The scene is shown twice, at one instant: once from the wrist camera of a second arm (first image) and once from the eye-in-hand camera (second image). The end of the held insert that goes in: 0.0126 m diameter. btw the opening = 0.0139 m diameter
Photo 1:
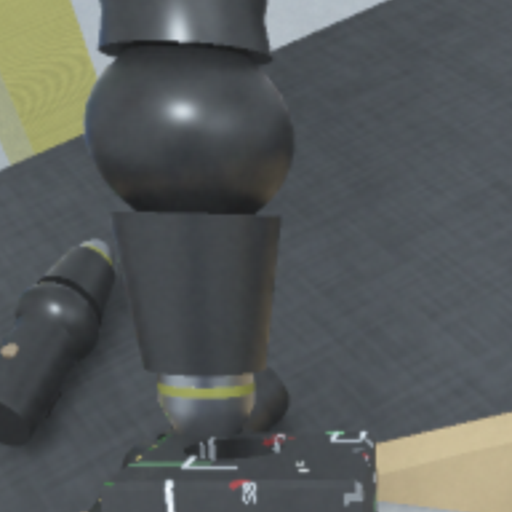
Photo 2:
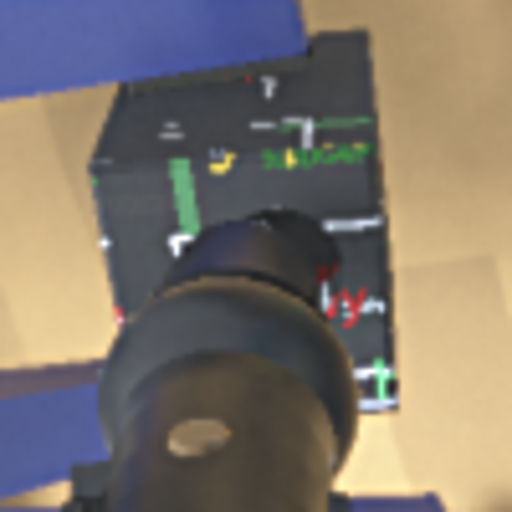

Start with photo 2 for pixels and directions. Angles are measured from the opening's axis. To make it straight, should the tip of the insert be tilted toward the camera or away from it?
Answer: The tip should be tilted 2° away from the camera.
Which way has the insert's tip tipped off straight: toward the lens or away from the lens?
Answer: Toward the lens, by 2°.
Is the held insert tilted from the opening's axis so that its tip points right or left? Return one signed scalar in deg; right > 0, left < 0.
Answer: -1
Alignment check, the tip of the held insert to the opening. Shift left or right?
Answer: right
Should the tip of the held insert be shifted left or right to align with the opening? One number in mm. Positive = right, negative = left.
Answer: +4
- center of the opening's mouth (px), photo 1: [233, 448]
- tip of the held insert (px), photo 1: [209, 431]
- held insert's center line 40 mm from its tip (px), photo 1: [188, 86]
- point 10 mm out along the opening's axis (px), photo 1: [226, 374]
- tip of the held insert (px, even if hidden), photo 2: [246, 260]
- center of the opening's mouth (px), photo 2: [281, 268]
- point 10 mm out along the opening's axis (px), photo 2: [278, 301]
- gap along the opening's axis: 3 mm
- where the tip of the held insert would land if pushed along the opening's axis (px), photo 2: [247, 250]
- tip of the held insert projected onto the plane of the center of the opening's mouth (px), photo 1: [211, 454]
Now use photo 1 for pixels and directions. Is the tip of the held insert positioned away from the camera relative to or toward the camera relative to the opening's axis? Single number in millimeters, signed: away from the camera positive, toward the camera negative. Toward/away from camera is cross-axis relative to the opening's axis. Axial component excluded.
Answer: -3
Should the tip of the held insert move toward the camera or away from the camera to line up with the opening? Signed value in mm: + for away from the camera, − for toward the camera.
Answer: +3
